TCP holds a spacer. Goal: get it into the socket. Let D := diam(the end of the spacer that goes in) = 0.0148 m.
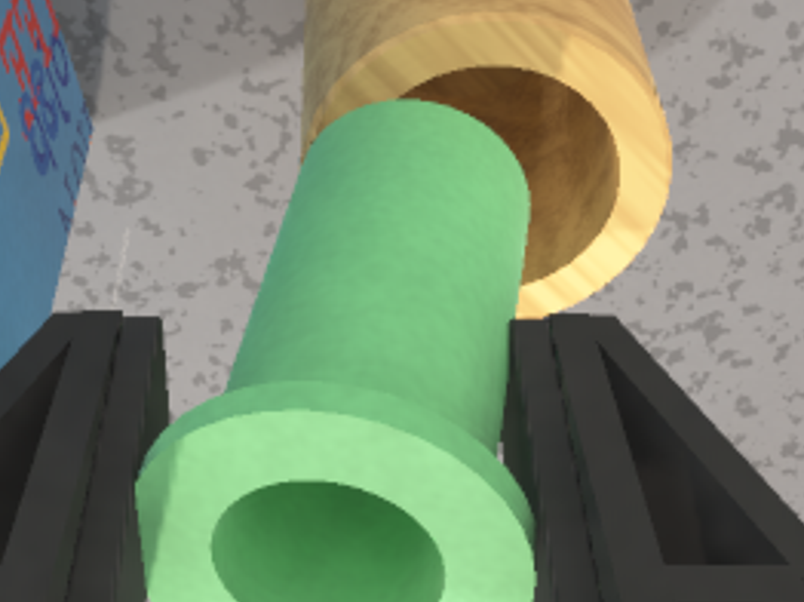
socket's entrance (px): (486, 185)
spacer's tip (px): (413, 202)
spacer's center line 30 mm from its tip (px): (331, 548)
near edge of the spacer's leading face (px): (401, 99)
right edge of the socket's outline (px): (620, 171)
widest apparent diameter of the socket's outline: 269 px
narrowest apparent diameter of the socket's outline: 224 px
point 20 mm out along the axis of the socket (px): (513, 391)
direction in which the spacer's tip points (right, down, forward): [0.14, -0.65, 0.75]
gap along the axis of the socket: 1 mm
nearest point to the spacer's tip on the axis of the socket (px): (487, 197)
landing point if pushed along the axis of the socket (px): (412, 189)

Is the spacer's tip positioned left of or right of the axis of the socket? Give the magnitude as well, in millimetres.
left, 5 mm

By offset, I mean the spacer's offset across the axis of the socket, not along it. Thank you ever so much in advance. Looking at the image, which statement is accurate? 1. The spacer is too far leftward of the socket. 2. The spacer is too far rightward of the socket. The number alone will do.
1

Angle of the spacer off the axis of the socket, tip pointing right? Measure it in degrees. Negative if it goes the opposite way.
+9.7
